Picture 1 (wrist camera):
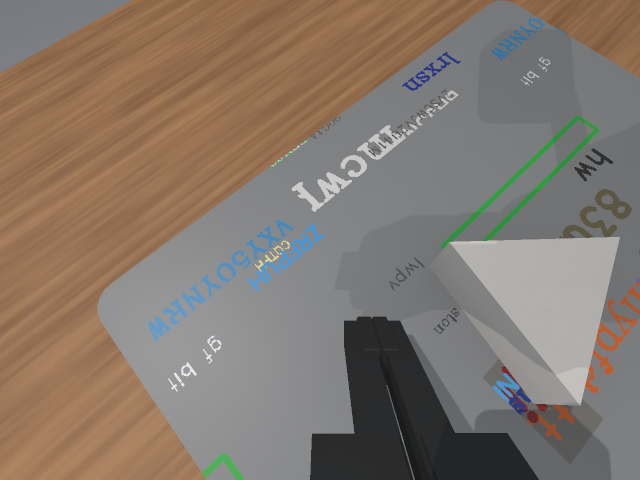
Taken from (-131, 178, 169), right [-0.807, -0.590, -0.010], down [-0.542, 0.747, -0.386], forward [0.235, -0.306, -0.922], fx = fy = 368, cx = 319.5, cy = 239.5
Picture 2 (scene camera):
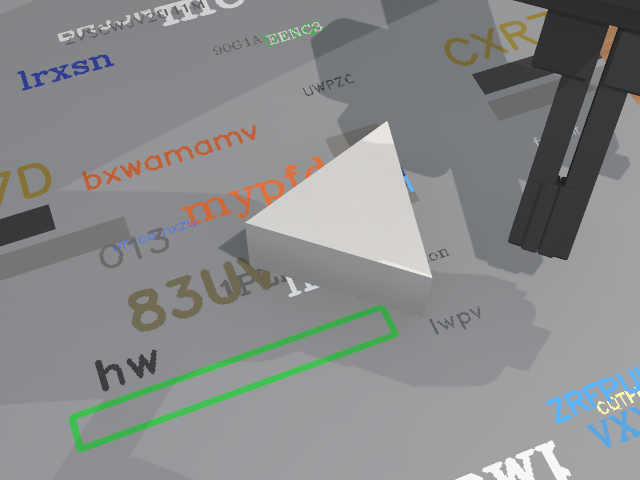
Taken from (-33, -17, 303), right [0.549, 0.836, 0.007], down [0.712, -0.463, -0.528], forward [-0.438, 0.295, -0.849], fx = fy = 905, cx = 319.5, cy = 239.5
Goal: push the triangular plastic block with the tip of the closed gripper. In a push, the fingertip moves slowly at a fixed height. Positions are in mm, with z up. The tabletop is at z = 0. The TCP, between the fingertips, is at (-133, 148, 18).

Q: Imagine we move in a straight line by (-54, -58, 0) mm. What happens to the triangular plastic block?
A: It slides along with almost no turn.

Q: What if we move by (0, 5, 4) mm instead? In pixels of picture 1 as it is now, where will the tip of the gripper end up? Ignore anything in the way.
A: (364, 341)

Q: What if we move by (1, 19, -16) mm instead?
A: (340, 373)

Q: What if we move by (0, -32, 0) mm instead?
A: (411, 270)
